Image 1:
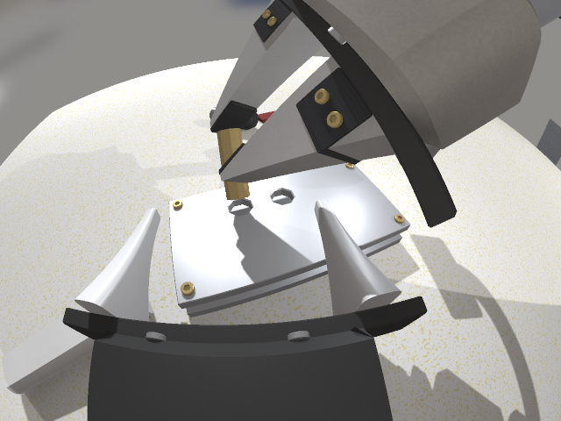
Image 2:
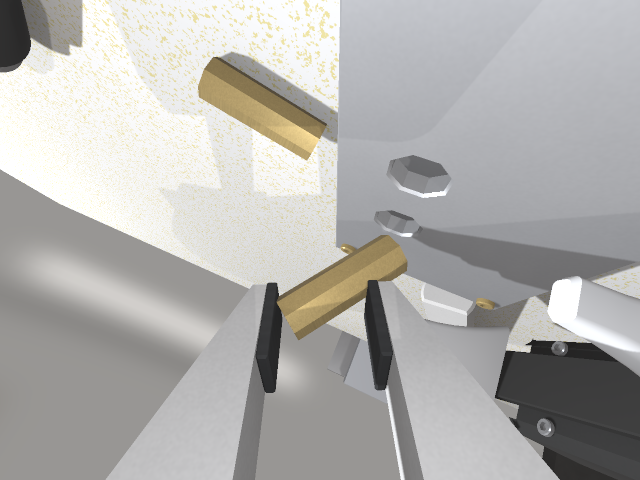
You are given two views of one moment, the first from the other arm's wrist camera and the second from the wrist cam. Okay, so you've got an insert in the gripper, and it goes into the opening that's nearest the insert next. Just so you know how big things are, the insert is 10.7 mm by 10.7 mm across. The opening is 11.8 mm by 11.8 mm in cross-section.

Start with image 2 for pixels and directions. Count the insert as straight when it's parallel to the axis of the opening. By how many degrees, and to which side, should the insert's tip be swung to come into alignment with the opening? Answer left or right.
34 degrees, left
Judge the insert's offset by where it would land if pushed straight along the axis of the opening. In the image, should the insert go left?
Yes
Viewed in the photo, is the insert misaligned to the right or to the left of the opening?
Right
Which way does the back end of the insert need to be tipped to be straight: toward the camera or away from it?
The back end needs to be tipped away from the camera.
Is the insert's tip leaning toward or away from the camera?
It's leaning away from the camera.
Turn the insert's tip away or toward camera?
toward
